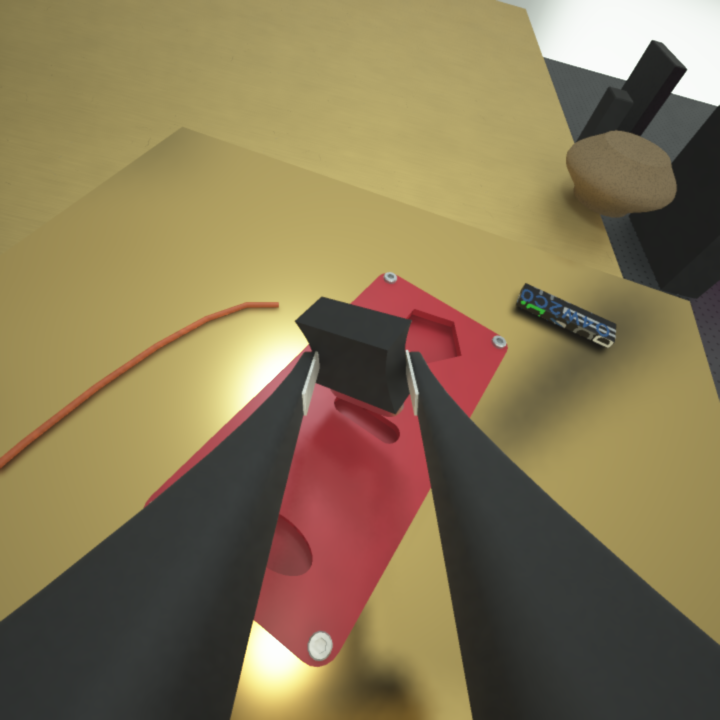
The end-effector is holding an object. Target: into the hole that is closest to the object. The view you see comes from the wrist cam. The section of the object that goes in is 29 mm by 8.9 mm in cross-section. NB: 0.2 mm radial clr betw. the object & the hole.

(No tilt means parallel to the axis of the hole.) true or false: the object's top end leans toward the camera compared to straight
false
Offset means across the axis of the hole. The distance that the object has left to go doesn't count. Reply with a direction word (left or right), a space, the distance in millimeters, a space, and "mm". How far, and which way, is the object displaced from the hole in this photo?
left 2.6 mm
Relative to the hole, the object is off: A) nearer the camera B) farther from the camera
A
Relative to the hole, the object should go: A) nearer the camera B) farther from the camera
B
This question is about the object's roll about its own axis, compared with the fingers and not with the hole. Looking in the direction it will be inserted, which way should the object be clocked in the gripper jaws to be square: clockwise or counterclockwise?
Counterclockwise
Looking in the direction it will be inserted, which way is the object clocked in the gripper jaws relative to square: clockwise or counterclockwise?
Clockwise
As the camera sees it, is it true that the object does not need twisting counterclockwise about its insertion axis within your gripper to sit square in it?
No
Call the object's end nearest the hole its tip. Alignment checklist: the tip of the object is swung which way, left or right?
right
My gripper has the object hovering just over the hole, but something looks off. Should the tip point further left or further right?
Further left.
